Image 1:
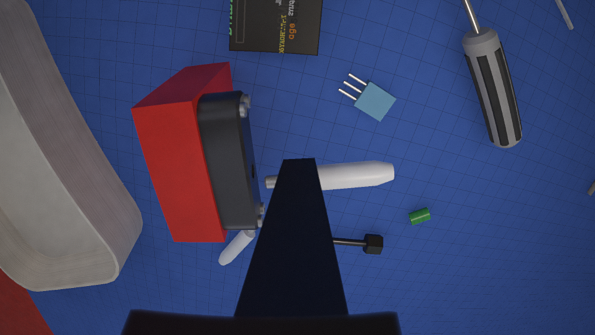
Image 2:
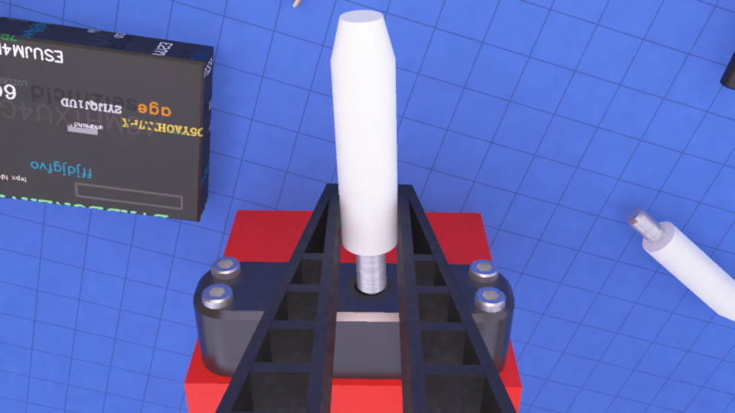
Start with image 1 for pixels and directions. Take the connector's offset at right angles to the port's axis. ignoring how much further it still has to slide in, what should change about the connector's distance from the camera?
make it farther
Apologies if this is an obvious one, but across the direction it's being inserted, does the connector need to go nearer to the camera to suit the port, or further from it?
further
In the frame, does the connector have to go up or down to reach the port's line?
It has to go up in the frame.
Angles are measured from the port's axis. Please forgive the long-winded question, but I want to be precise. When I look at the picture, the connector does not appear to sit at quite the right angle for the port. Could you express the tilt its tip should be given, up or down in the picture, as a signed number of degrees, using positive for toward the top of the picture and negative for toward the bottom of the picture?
+2°
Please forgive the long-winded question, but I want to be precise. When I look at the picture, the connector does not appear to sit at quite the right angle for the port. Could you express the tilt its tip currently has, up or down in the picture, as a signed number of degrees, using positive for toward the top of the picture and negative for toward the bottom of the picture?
-2°
